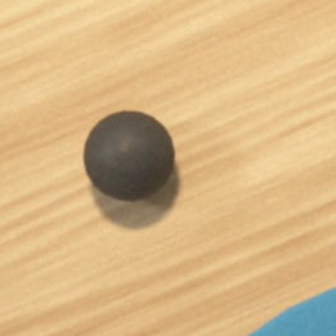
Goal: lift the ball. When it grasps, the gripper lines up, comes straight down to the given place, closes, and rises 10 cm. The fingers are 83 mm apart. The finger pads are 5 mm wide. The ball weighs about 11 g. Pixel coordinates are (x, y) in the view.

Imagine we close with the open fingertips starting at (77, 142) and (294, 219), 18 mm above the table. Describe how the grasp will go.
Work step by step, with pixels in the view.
Way in: clear.
The fingers overlap it by 15 mm from their tips.
Width at the pads: 32 mm
Once gripped, the pads press on it about 10° from head-on.
Weight: about 11 g
Center of mass: (129, 156), 2 mm horizontally from the middle of where it's gripped
The pads can hold that.
Answer: It's held firmly, and lifts cleanly.
